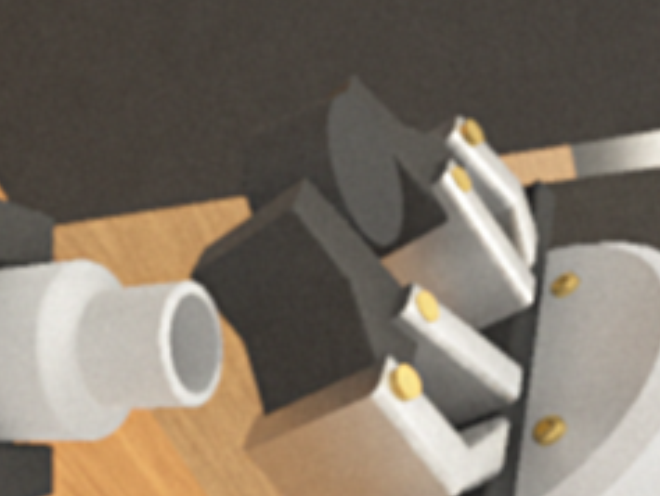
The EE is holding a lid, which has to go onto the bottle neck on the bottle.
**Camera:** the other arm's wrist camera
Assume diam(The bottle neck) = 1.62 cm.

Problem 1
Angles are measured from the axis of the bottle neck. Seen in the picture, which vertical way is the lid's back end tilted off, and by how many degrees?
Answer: Up, 9.6°

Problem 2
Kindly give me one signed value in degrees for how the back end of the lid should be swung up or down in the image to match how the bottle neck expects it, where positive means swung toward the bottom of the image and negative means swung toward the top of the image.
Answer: +9.6°

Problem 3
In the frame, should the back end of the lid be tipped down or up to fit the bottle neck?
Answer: down

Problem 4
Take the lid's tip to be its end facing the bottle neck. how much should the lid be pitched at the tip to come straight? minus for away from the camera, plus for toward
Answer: +6.1°

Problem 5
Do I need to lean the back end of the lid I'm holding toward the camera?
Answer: No.

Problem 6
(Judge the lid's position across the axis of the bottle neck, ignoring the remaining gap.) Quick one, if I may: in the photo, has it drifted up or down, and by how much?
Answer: Up, 18.8 mm

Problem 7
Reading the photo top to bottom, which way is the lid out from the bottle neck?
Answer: Toward the top

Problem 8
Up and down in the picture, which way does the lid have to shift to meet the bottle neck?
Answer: Down

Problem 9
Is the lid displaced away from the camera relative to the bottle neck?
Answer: Yes

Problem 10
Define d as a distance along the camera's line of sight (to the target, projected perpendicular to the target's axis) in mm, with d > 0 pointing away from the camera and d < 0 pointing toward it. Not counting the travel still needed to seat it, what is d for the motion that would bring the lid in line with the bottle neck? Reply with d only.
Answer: -27.2

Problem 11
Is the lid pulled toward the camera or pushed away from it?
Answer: pushed
